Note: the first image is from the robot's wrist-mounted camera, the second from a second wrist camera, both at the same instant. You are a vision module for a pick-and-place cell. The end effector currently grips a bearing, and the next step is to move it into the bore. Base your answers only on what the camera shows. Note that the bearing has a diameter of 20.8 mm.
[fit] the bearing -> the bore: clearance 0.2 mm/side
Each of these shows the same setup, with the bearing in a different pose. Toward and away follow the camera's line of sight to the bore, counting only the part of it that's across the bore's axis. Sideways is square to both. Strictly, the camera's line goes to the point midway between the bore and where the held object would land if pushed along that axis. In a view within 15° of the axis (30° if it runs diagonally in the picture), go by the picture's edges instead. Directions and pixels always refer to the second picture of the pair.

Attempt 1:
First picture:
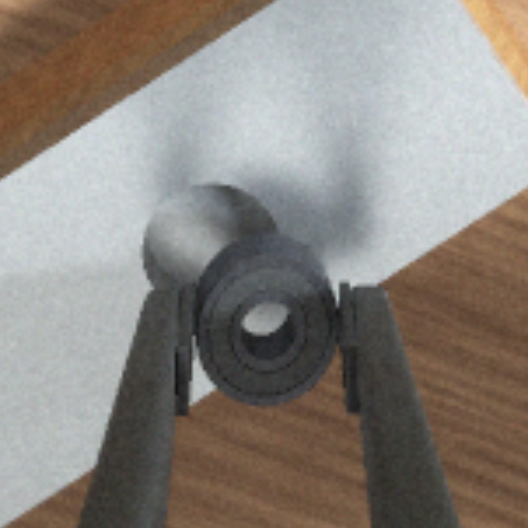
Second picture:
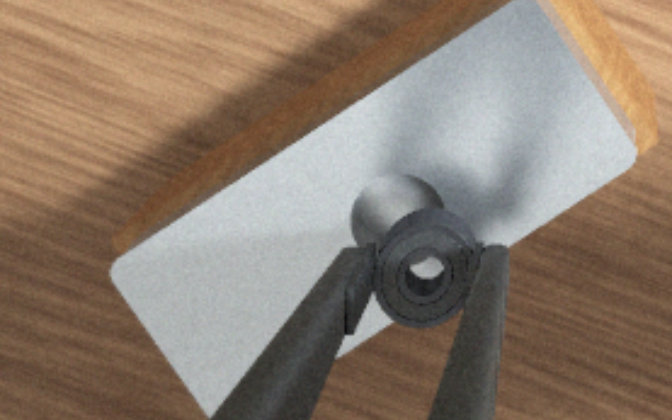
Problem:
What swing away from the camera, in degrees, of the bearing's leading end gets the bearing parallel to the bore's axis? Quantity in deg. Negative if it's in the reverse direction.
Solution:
-9.0
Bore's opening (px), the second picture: [398, 221]
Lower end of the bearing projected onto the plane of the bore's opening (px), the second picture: [434, 240]

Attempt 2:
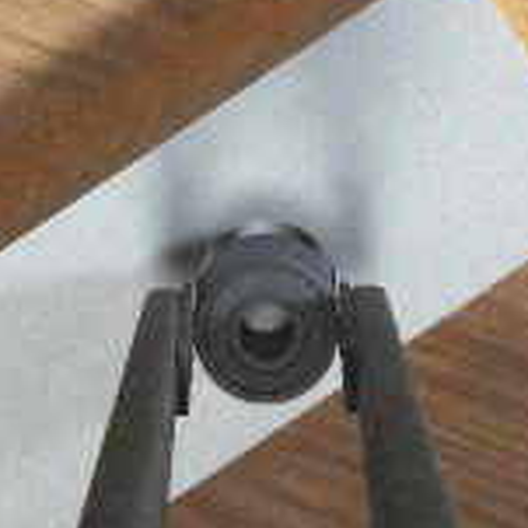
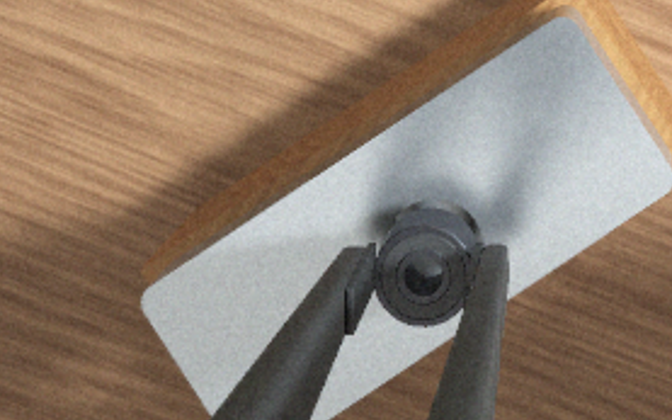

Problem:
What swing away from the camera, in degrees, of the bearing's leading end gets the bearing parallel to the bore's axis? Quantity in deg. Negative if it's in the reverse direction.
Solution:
0.0
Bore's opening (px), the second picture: [434, 247]
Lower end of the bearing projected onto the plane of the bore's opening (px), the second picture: [434, 247]

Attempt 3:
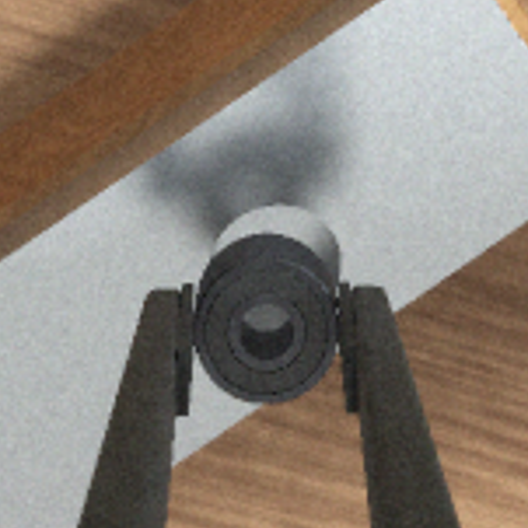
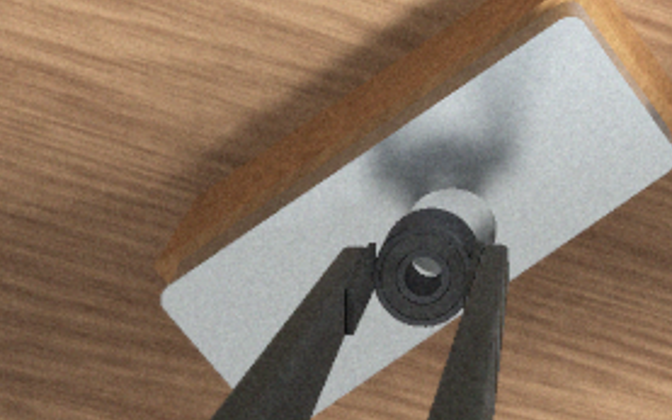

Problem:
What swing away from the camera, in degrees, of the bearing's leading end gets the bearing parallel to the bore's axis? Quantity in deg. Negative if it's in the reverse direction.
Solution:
-5.8
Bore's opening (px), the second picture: [449, 232]
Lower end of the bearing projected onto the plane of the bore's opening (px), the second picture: [437, 219]

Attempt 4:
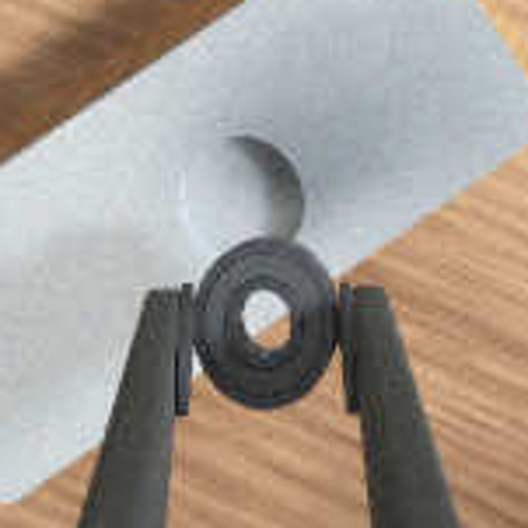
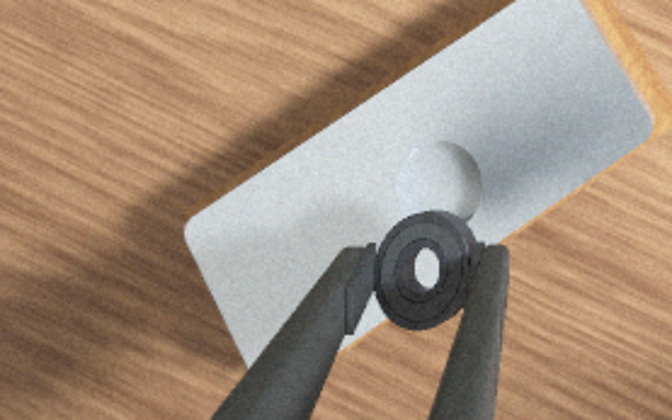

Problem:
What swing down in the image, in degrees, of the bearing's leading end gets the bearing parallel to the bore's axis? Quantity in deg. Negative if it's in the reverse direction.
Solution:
-14.1
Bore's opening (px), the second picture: [439, 187]
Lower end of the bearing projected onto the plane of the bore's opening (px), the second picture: [464, 218]

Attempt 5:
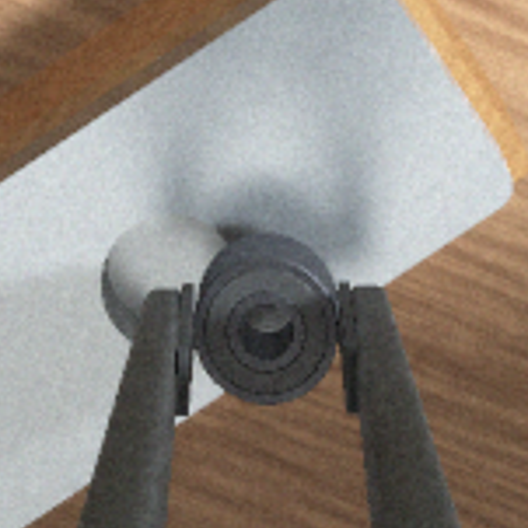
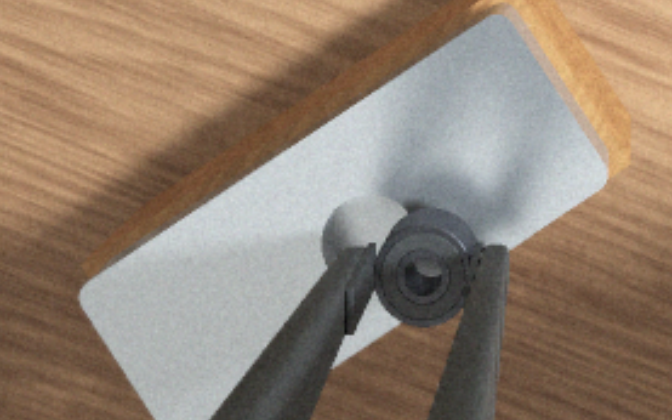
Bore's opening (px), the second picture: [369, 243]
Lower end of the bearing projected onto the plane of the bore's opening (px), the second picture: [437, 242]

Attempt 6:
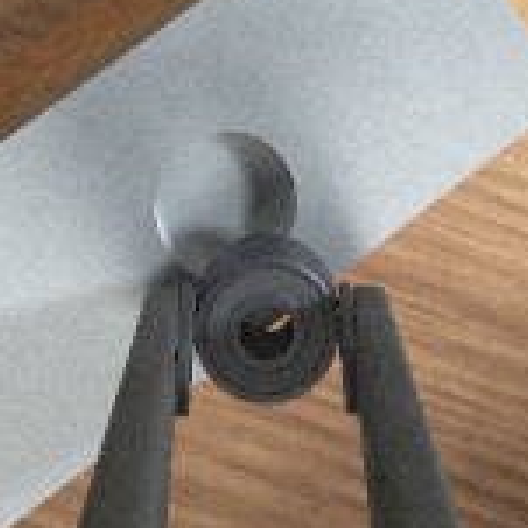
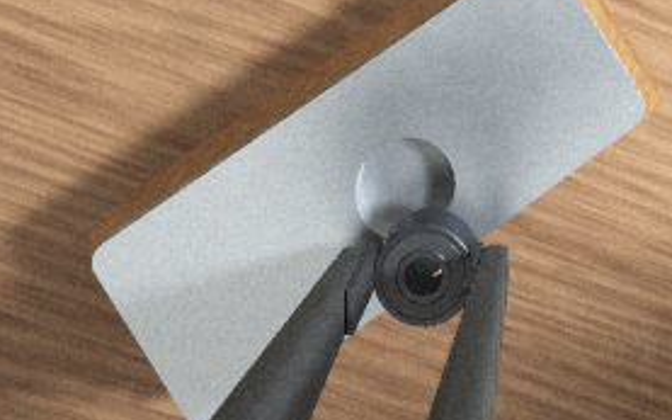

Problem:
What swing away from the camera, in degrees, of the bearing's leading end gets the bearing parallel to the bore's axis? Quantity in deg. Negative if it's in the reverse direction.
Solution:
6.5
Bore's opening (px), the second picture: [405, 188]
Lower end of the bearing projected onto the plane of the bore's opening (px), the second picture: [431, 253]
